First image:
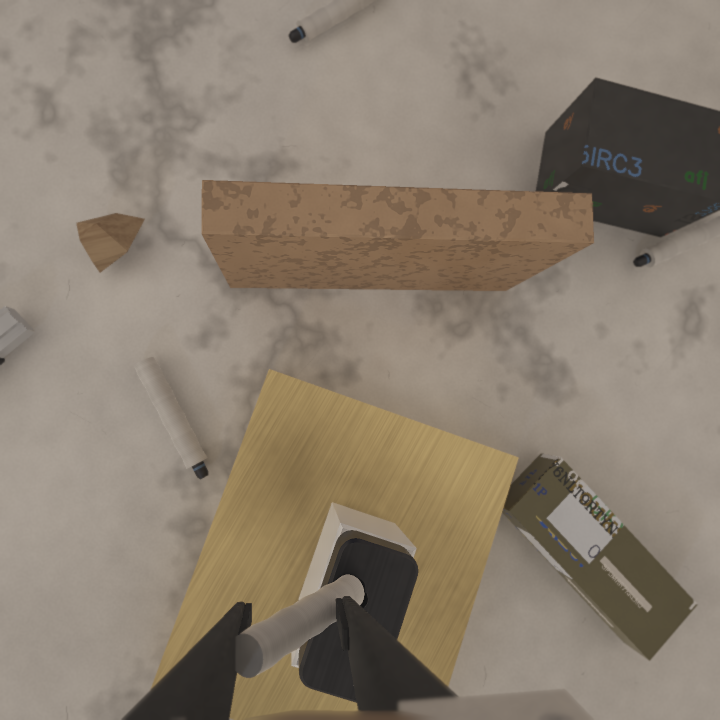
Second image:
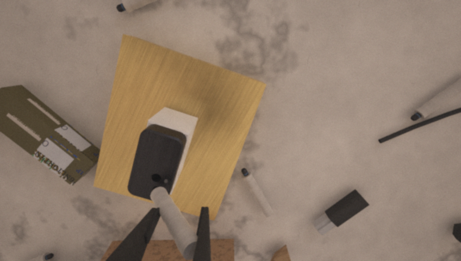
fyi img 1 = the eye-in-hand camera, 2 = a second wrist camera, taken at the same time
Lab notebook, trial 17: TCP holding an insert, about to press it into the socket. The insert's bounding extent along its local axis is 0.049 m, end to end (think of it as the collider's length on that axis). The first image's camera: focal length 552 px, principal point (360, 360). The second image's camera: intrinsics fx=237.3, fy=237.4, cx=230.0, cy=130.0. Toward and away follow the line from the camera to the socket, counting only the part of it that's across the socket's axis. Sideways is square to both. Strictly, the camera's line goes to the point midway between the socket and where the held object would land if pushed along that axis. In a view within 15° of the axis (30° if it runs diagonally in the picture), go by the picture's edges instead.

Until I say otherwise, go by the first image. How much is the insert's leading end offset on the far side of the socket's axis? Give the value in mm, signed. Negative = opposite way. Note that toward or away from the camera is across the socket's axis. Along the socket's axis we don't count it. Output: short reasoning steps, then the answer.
The first image: tip at (359, 585), socket at (358, 599)
The second image: tip at (155, 189), socket at (156, 178)
Let g be the gap along the axis, d the offset away from the first image's camera, and s the offset to the right in the first image
s ≈ 1.5 mm
In the first image it looks -3.2 mm out along the axis: 0.34 g + 0.94 d - 0.01 s = -3.2
In the second image it looks 5.1 mm out along the axis: 0.54 g - 0.51 d + 0.67 s = 5.1
Solving: g = 3.3 mm, d = -4.6 mm
So: -4.6
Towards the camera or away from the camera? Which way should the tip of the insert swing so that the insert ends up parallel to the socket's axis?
Towards
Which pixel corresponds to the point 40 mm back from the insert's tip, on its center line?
(274, 638)
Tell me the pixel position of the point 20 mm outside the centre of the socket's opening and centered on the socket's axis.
(368, 628)
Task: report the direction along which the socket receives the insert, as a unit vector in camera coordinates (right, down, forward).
[-0.12, 0.08, 0.99]
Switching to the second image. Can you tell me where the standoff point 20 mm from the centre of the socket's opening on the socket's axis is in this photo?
(143, 199)
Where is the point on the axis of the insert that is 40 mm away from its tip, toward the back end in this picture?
(183, 235)
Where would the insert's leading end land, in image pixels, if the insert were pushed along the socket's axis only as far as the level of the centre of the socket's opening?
(157, 185)
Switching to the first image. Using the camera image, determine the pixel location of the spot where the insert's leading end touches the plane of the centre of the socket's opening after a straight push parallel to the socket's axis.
(357, 581)
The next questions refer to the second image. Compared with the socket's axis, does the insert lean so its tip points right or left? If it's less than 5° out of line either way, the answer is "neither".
Left
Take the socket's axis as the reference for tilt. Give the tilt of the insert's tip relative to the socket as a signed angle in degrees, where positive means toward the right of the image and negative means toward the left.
-28°
